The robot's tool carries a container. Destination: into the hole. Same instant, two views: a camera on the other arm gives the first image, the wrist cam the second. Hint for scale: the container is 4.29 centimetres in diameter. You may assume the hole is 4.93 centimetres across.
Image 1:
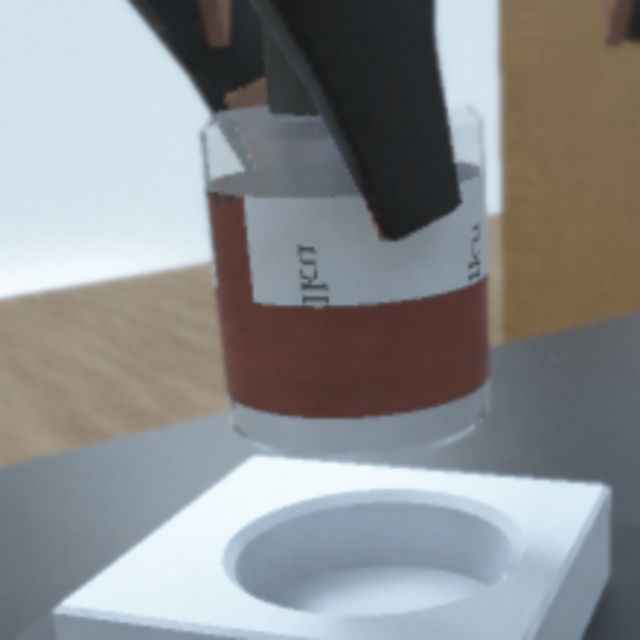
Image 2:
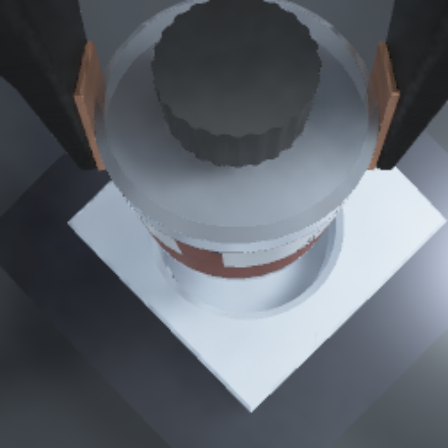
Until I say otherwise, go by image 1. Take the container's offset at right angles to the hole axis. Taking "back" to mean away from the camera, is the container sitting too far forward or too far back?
too far forward
